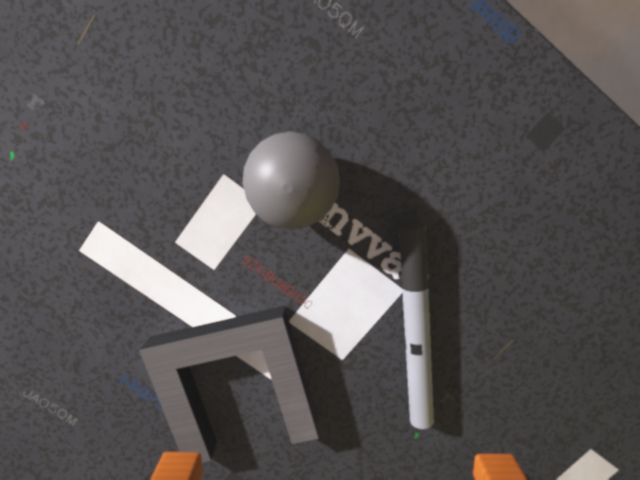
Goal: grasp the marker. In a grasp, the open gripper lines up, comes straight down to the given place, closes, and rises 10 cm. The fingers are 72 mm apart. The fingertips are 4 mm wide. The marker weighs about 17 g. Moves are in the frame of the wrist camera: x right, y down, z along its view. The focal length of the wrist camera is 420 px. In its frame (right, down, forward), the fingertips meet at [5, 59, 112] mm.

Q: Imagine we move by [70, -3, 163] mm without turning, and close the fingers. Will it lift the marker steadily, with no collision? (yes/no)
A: yes

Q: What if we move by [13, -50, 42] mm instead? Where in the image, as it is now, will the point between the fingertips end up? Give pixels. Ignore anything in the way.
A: [369, 264]

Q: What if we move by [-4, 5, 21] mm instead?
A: [320, 443]
